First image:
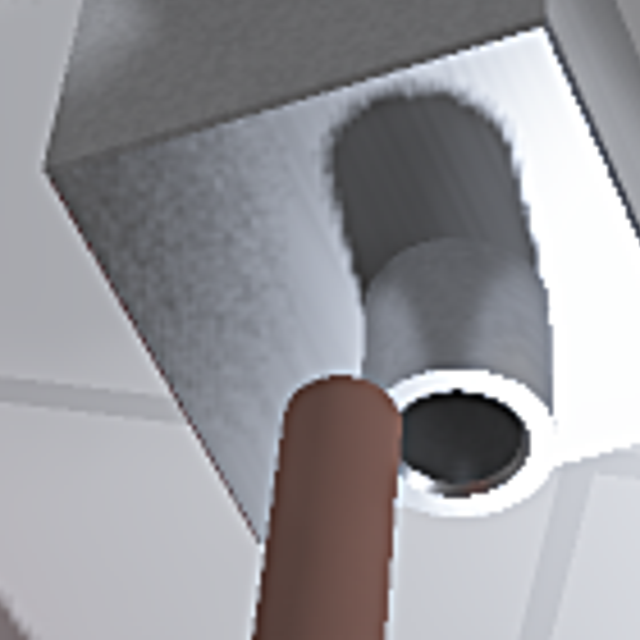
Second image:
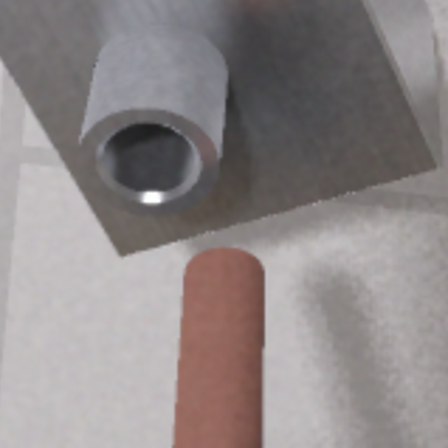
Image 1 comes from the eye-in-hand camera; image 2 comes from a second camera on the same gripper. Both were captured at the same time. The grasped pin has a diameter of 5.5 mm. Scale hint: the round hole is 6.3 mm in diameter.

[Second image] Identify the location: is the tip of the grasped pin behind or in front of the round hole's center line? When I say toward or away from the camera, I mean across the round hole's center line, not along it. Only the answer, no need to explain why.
Behind
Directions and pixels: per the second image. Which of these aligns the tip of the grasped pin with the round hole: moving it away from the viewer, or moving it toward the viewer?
Toward
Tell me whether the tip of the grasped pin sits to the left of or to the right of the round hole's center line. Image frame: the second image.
Right
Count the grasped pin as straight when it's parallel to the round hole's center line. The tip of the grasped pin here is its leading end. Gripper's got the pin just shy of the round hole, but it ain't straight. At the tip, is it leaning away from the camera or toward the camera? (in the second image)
Toward
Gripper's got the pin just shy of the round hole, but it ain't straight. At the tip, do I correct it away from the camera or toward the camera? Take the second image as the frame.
Away
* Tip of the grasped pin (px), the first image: (342, 422)
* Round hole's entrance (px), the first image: (457, 444)
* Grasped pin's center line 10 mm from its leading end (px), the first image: (324, 588)
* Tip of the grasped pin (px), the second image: (224, 274)
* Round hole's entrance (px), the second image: (148, 163)
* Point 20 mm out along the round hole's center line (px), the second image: (111, 406)
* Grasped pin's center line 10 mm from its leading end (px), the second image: (219, 404)
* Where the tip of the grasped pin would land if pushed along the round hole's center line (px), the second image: (228, 227)
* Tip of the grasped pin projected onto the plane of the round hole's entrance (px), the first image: (346, 353)
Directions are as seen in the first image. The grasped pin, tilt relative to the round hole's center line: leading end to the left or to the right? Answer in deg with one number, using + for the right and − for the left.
2
